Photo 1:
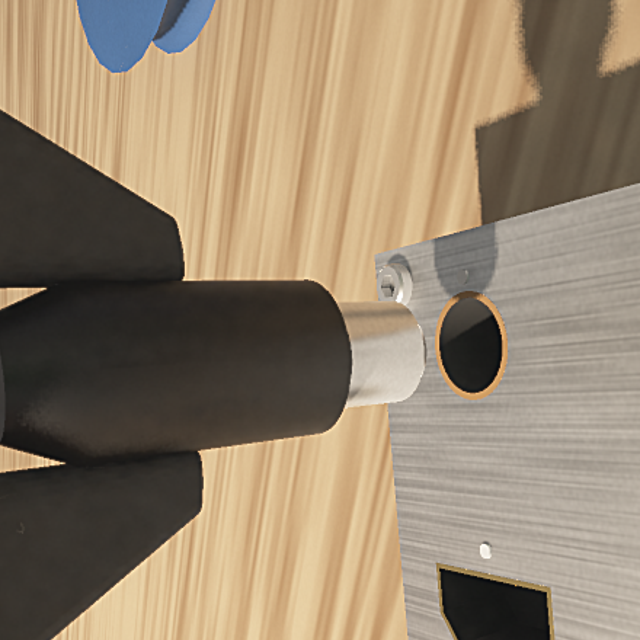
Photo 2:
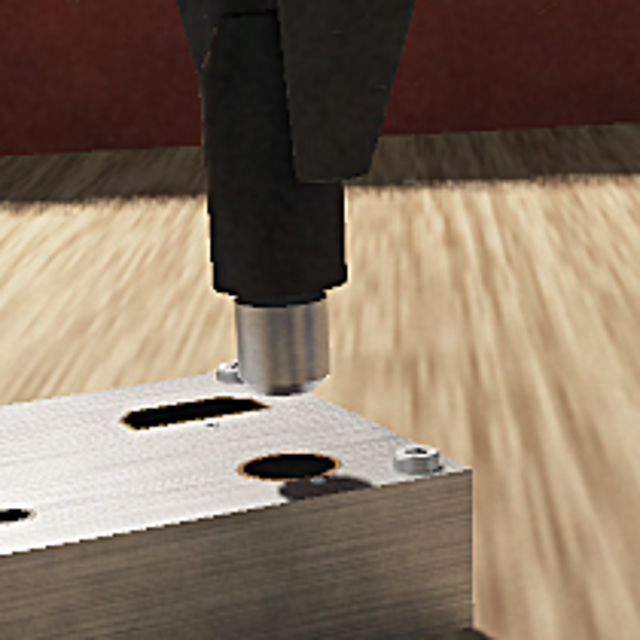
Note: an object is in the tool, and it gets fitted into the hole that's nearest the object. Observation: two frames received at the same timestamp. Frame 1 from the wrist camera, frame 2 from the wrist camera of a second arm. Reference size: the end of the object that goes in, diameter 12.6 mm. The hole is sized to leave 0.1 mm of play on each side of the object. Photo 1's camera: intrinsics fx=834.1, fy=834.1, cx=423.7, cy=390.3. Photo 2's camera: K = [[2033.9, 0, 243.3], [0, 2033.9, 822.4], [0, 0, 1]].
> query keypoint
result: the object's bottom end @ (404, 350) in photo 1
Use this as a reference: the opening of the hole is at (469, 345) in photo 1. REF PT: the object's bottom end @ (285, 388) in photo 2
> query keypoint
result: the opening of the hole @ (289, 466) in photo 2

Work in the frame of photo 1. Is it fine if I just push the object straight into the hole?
Yes. It's lined up and straight, so guide it straight in.

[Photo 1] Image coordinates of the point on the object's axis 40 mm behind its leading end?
(74, 374)

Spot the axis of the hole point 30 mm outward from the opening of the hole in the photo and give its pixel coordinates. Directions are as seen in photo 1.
(269, 360)

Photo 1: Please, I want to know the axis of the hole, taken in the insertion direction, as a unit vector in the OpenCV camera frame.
[0.78, -0.09, 0.62]

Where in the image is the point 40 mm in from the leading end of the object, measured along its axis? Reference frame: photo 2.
(269, 75)

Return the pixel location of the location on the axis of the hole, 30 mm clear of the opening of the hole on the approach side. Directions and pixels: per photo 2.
(278, 244)

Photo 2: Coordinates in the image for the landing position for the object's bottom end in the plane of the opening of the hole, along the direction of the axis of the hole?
(289, 466)

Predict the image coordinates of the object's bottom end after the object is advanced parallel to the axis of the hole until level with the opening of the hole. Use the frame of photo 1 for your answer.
(469, 345)

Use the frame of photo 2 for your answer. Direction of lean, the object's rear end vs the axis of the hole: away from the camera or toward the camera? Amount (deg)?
0°
